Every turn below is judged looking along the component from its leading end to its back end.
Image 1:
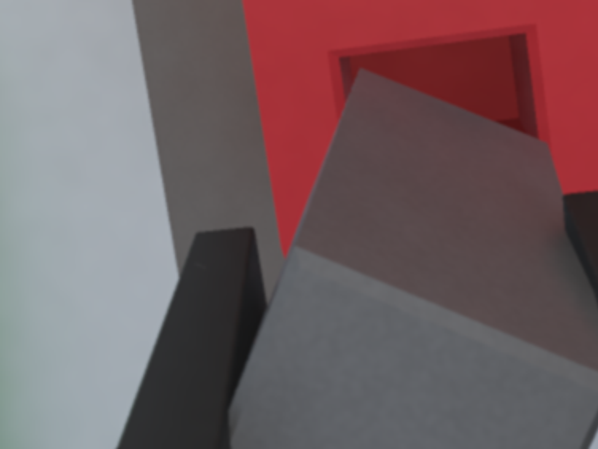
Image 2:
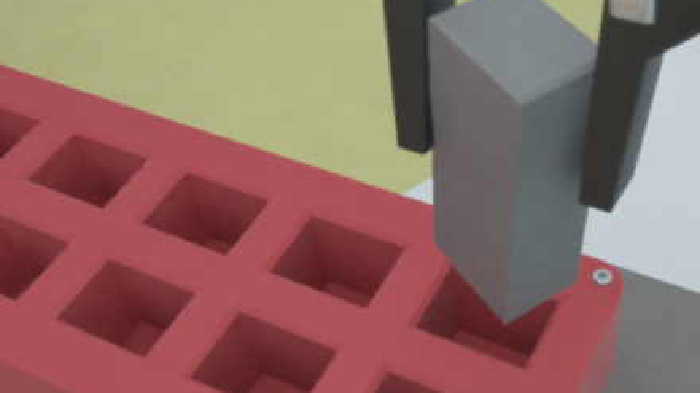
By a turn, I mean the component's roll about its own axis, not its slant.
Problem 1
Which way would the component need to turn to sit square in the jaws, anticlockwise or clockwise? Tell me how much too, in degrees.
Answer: 28.1° clockwise
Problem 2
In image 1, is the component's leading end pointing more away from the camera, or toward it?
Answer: away
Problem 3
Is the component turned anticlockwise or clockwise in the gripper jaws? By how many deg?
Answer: 28.1° anticlockwise
